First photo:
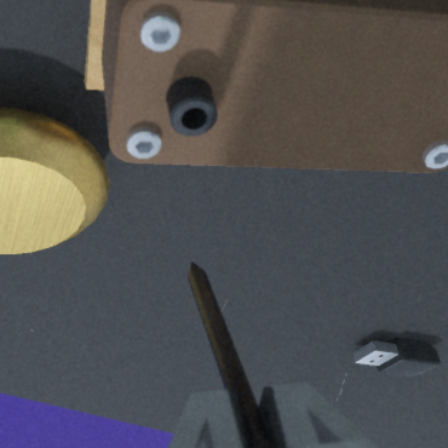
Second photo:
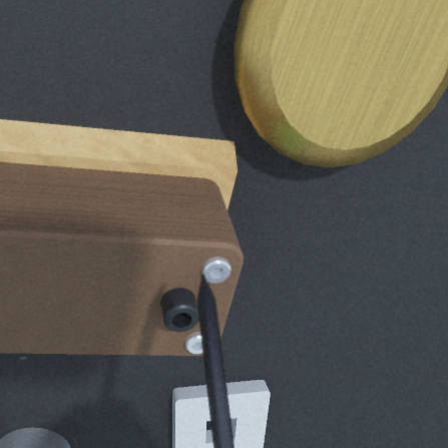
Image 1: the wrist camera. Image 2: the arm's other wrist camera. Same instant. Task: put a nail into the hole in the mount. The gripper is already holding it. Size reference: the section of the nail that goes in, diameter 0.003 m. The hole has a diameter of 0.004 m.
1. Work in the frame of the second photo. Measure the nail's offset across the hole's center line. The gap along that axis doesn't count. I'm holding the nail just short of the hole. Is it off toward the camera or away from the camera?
It's off toward the camera.
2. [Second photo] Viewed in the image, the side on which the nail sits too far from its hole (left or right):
Right
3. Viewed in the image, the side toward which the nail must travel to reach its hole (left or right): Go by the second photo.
Left
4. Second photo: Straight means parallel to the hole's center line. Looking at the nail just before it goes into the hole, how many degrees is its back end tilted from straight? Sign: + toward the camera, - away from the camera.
-19°
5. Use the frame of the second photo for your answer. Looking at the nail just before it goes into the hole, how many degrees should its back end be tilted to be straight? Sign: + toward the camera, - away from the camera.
+19°
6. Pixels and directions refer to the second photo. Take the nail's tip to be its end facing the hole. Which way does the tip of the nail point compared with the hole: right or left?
Right
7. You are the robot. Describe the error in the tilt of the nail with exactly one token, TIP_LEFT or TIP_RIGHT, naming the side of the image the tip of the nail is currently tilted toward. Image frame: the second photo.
TIP_RIGHT
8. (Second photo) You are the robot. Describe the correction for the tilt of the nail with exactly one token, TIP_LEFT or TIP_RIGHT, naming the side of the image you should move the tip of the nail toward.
TIP_LEFT
